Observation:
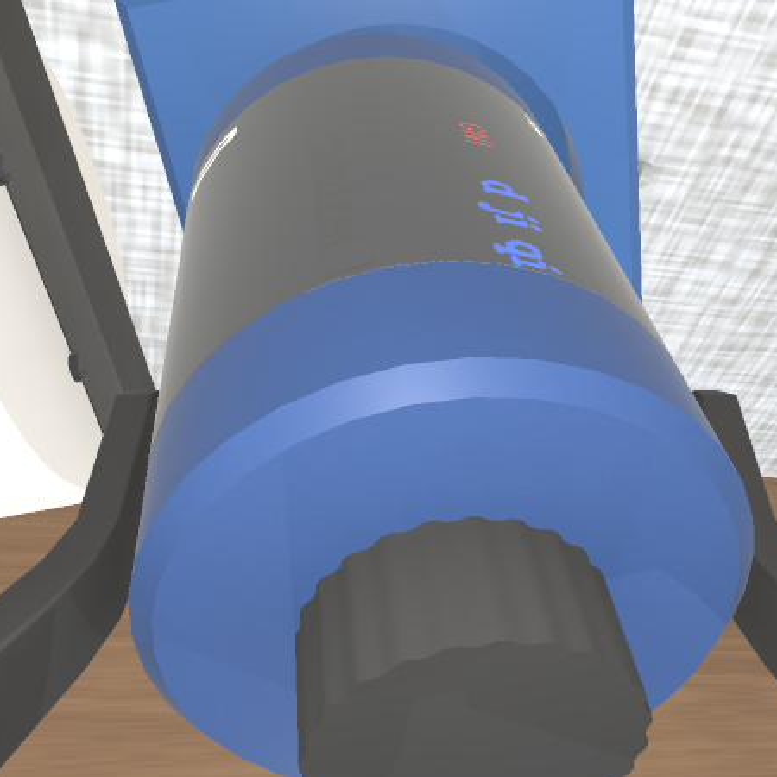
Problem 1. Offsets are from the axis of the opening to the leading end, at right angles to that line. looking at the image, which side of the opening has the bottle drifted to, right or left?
left

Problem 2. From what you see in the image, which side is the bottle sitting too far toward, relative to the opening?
The left

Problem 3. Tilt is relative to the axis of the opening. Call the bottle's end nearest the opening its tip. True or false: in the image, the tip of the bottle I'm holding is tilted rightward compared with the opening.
False

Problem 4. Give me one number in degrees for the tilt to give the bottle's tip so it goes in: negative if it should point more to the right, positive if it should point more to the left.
-6°

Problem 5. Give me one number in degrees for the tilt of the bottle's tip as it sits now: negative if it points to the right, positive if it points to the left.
+6°

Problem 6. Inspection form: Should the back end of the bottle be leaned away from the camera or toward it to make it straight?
The back end should be leaned 6° toward the camera.

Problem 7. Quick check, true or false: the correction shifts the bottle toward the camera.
False

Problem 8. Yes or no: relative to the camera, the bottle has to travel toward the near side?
No
